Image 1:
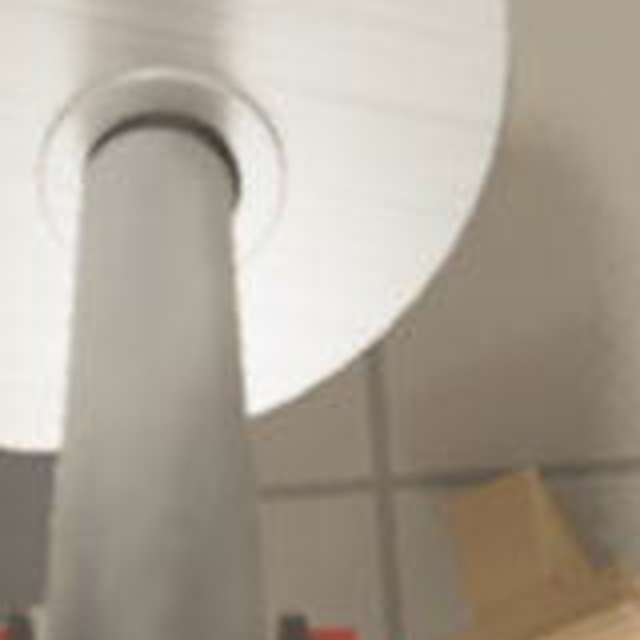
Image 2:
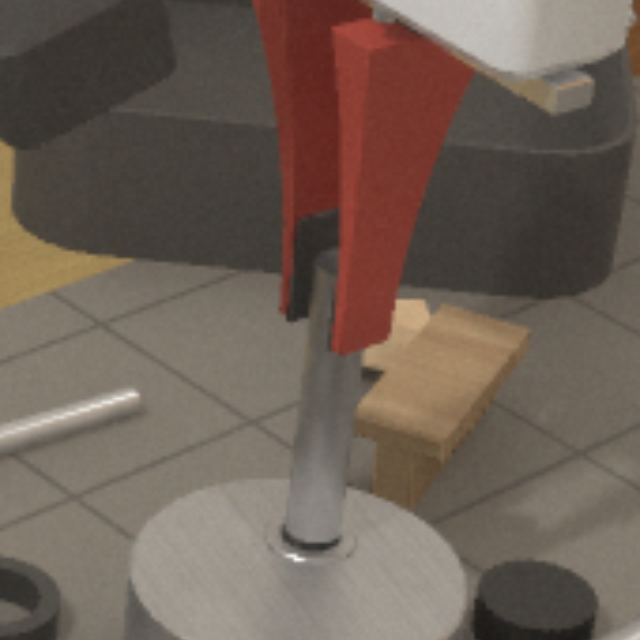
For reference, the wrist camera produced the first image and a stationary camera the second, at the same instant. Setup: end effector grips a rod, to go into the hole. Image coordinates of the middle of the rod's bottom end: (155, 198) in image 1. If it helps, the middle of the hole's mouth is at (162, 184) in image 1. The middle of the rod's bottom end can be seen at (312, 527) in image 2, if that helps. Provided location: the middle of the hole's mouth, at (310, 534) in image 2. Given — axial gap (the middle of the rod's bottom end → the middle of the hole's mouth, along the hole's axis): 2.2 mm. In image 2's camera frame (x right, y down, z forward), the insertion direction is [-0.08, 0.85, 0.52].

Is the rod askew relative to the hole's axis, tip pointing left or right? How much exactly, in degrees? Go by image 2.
0°
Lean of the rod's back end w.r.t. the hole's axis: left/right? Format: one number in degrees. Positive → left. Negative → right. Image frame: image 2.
0
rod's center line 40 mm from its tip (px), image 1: (155, 573)
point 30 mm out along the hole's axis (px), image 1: (160, 430)
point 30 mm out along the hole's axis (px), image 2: (324, 420)
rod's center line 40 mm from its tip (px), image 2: (331, 372)
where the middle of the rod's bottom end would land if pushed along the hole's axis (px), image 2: (311, 535)
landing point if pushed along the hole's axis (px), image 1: (156, 184)
